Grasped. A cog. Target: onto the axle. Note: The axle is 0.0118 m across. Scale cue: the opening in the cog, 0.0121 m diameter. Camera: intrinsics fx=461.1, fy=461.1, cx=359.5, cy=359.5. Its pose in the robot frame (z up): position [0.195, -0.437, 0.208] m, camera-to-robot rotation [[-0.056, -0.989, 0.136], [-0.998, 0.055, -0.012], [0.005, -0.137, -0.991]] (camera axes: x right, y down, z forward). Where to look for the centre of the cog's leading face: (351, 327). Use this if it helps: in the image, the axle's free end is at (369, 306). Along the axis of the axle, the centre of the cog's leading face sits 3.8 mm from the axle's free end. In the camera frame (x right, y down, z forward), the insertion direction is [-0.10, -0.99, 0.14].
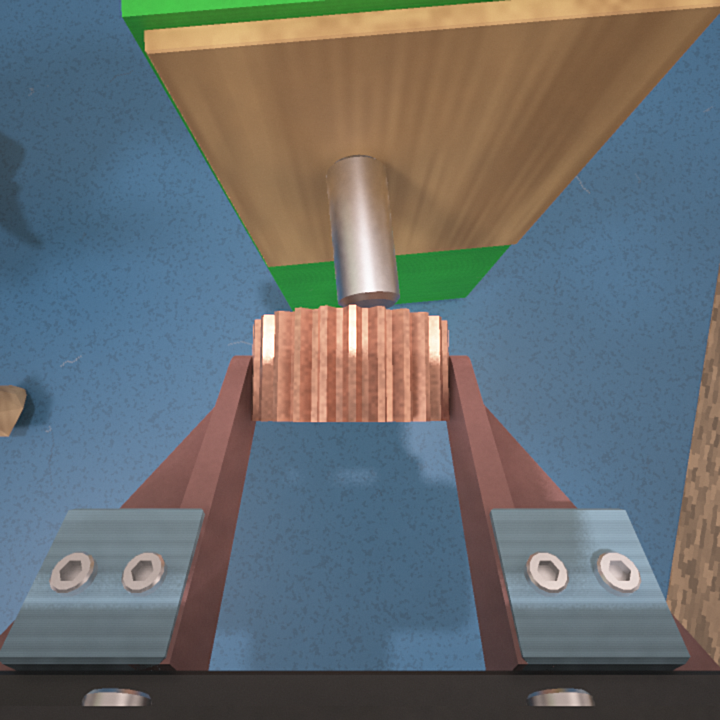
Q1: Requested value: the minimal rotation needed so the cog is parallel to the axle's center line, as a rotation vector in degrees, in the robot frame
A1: [0, 1, 6]
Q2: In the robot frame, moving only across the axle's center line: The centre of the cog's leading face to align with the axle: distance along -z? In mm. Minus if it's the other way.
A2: +0.2
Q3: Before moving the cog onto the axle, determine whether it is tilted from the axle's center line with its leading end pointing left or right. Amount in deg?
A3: right, 6°
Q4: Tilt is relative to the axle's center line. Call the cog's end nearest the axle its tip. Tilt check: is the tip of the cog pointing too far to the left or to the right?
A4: right
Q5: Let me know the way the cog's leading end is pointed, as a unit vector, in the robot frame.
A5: [1.00, -0.06, 0.02]
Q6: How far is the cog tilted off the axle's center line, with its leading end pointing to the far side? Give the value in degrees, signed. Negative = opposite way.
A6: -1
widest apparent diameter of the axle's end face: 51 px
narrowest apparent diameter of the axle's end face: 13 px
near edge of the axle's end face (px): (369, 299)
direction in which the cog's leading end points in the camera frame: [0.00, -0.99, 0.11]
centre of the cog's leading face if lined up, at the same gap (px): (371, 325)
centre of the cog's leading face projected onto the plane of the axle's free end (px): (349, 307)
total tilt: 6°
